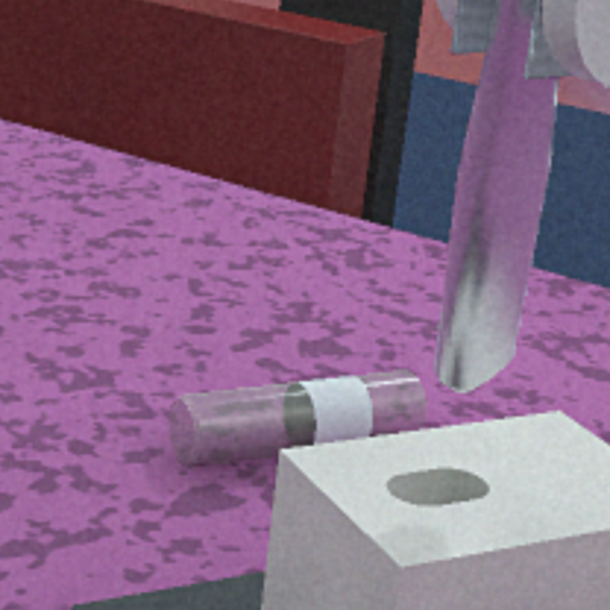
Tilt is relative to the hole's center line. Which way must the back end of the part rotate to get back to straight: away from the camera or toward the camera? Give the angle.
Away from the camera, 30°
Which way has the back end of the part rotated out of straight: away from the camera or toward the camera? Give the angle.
Toward the camera, 30°
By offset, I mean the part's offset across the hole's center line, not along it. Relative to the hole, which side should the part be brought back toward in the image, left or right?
Left
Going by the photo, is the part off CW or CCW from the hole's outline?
It's off 9° CCW.
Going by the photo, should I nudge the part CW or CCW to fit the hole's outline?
Nudge it 9° CW.
